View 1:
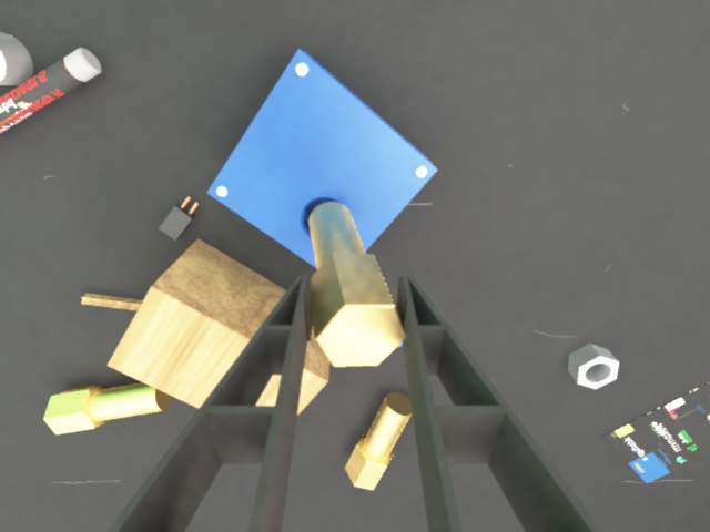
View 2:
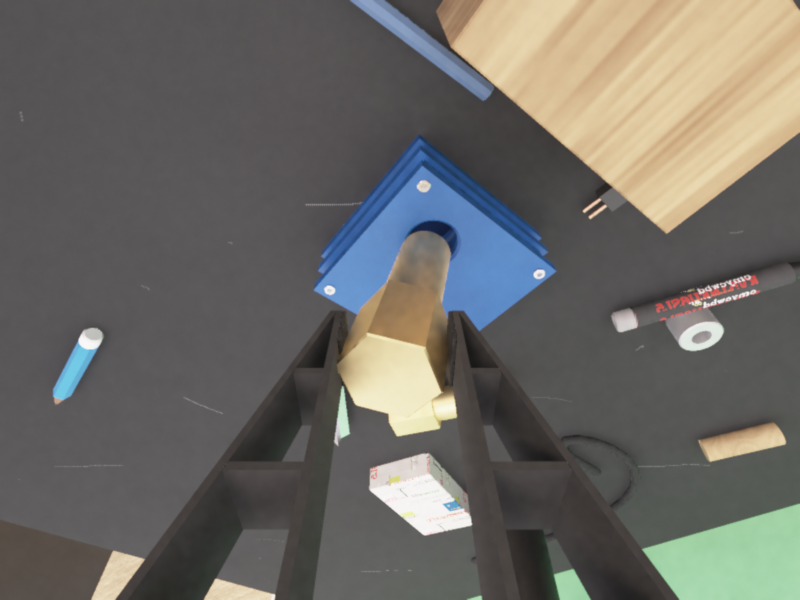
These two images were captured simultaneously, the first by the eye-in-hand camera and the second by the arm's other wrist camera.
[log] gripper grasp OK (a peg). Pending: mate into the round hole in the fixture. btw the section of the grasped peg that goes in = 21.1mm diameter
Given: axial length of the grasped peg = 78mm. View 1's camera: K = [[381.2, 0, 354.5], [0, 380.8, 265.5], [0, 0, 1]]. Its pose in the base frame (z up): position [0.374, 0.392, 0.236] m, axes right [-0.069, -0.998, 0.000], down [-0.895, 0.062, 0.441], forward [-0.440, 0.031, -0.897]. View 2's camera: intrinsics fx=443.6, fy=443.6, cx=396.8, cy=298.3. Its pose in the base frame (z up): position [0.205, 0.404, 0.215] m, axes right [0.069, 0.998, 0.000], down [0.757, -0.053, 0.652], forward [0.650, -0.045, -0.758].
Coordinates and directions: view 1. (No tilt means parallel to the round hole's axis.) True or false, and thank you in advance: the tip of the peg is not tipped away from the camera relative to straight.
True
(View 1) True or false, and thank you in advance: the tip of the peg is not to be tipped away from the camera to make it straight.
False
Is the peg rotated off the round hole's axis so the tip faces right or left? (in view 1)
Left
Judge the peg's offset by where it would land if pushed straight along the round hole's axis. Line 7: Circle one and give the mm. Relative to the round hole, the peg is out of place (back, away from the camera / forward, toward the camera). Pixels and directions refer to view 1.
Forward, toward the camera, 2 mm
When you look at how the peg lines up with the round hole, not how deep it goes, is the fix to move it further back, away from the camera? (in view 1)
Yes
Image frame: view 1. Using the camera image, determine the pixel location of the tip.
(330,221)
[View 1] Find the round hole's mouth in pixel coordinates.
(324,220)
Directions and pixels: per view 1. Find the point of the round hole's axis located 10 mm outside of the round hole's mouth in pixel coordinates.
(323,227)
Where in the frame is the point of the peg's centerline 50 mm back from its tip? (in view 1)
(348,284)
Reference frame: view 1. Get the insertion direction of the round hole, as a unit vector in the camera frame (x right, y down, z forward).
[0.00, -0.44, 0.90]
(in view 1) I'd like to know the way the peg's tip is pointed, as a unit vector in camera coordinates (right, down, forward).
[-0.18, -0.57, 0.80]
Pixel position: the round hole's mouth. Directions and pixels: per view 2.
(432,244)
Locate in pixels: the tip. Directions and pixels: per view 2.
(425,254)
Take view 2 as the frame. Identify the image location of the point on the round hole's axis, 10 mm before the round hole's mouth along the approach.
(433,258)
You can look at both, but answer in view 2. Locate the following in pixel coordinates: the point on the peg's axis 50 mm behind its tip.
(405,320)
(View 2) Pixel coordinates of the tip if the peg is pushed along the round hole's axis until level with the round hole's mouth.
(424,247)
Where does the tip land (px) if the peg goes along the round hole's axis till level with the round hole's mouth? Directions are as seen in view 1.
(331,218)
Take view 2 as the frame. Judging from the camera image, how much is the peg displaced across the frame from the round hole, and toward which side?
3 mm toward the left
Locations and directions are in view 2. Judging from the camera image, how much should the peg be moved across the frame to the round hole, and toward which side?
3 mm toward the right
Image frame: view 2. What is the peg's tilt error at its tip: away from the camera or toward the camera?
The tip is off by 10° away from the camera.
